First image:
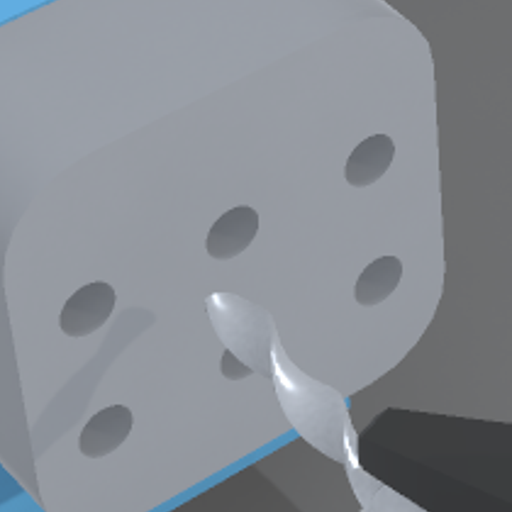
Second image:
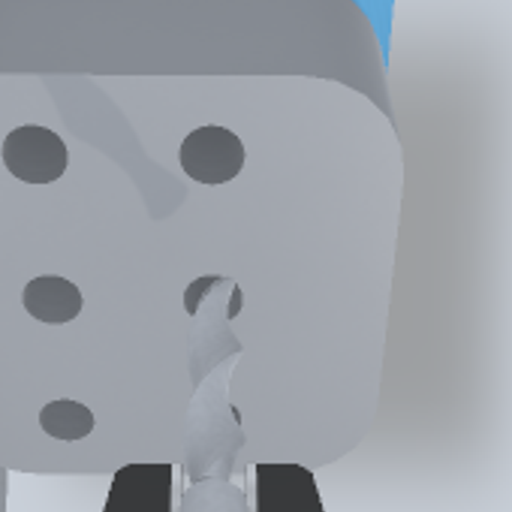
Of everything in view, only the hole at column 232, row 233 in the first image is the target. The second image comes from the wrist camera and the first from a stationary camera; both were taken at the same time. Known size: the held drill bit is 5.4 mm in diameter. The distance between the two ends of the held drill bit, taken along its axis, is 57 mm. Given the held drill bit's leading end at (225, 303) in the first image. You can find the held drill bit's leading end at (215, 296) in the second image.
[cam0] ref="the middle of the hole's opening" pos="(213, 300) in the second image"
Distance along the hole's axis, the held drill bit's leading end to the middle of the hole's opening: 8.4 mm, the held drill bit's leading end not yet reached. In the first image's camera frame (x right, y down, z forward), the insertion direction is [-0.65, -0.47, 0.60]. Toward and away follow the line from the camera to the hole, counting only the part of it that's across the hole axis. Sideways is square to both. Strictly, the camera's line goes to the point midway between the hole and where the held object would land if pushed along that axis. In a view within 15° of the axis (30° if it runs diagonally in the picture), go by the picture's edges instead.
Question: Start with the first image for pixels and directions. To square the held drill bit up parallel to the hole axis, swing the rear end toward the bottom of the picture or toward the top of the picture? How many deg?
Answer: 4° up
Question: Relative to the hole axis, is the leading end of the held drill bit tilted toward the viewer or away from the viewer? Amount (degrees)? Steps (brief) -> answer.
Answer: If it were straight, the held drill bit would be seen about 51° from end-on
It's seen about 49° from end-on
Its rear end leans 51 - 49 = 2° toward the viewer, so its leading end points away from the viewer
Answer: 2° away
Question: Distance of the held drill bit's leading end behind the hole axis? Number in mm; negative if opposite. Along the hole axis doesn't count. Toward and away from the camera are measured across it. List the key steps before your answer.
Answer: The first image: leading end at (225, 303), hole at (232, 233)
The second image: leading end at (215, 296), hole at (213, 300)
Let g be the gap along the axis, d the offset away from the first image's camera, and s the offset downward in the first image
s ≈ 5.6 mm
In the first image it looks 4.2 mm out along the axis: 0.77 g + 0.64 d - 0.01 s = 4.2
In the second image it looks 0.2 mm across the axis (right is positive): -0.88 d - 0.48 s = 0.2
Solving: g = 8.3 mm, d = -3.3 mm
Answer: -3.3
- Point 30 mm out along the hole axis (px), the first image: (408, 394)
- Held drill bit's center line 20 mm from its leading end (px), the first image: (327, 422)
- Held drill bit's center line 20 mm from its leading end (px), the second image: (214, 415)
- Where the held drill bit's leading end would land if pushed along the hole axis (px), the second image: (215, 248)
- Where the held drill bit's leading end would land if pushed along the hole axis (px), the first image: (178, 259)
